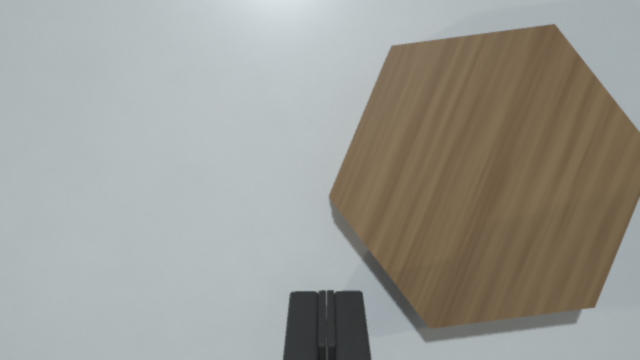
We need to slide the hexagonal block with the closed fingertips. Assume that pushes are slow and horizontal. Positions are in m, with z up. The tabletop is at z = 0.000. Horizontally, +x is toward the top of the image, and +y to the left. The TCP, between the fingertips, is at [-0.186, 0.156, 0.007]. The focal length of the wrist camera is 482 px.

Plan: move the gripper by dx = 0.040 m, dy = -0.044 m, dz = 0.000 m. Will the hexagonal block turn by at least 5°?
No

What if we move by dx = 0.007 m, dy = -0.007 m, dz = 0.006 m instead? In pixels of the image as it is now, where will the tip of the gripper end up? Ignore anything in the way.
[353, 300]
